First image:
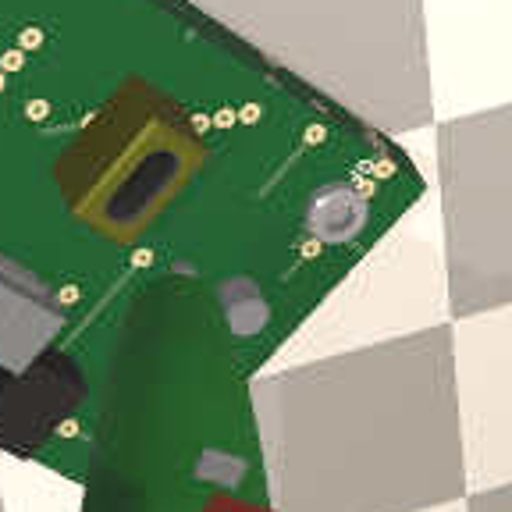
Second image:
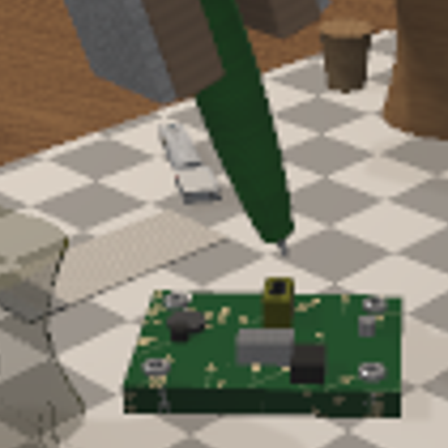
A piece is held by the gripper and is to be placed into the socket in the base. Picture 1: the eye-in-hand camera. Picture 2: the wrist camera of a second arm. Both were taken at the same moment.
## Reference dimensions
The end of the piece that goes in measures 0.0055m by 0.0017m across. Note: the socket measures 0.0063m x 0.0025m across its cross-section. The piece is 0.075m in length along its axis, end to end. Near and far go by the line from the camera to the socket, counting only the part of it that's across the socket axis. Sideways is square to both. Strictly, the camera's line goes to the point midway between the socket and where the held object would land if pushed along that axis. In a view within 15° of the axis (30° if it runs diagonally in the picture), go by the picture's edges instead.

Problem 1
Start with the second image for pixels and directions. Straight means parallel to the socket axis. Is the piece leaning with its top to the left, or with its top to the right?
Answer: Top to the left
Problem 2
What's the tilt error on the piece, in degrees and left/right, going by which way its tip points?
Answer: 15° right
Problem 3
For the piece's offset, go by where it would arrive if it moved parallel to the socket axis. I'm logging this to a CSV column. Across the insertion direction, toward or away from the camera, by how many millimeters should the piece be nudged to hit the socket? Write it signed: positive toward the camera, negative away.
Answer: -2
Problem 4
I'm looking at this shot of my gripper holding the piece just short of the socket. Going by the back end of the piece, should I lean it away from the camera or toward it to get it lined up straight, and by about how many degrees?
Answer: Away from the camera, 7°
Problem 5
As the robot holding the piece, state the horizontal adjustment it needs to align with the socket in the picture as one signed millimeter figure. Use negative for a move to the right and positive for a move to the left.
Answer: +1 mm
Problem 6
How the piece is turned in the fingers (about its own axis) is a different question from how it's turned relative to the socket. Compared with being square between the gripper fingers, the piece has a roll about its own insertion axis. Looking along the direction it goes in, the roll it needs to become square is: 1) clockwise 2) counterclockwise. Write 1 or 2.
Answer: 2
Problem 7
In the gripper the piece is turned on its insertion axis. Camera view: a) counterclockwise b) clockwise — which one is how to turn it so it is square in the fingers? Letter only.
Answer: a
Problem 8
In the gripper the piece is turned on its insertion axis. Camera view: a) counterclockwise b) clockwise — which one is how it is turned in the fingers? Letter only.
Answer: b
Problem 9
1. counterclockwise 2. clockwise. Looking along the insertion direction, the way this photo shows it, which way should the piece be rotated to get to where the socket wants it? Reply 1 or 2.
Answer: 2
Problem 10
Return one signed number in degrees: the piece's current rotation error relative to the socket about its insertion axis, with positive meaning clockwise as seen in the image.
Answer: -20
